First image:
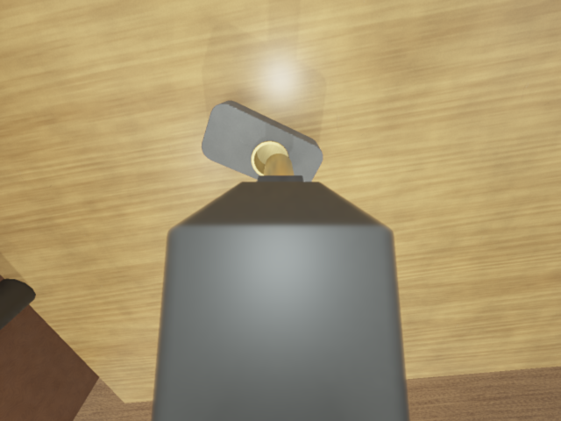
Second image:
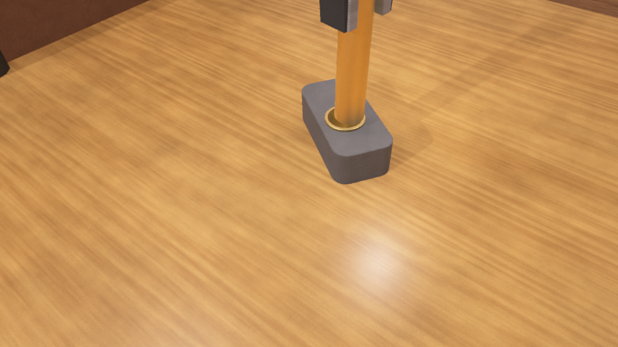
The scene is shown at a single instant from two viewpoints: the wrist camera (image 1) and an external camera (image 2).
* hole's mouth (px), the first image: (270, 160)
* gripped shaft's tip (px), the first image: (278, 166)
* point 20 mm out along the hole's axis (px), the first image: (269, 167)
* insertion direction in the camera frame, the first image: [0.00, -0.48, 0.88]
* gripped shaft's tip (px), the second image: (349, 115)
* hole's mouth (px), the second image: (345, 116)
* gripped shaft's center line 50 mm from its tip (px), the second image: (352, 62)
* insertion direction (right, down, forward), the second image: [0.03, 0.71, 0.71]
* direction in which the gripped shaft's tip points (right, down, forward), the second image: [0.01, 0.70, 0.71]
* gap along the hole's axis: 7.7 mm
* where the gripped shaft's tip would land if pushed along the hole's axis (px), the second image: (348, 122)
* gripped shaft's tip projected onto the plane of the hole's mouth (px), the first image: (278, 164)
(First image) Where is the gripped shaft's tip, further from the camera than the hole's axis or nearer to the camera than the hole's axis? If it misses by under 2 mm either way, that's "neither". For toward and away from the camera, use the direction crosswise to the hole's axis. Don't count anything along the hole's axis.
further
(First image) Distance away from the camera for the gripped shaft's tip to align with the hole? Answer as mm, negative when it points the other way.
-2.7
